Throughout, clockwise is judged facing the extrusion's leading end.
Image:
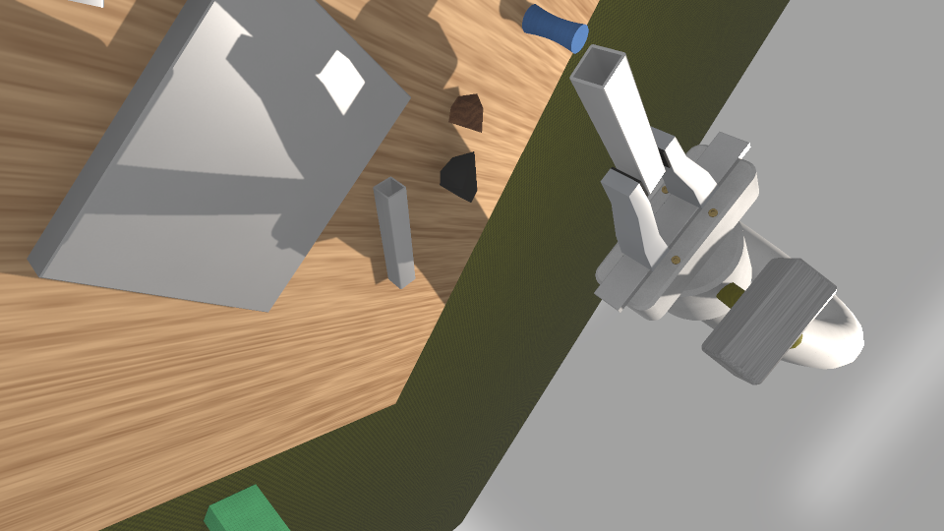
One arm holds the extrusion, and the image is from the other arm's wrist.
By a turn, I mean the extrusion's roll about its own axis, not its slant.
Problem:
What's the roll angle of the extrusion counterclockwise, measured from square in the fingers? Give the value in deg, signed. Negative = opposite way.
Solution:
5
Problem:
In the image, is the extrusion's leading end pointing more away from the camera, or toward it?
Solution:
toward
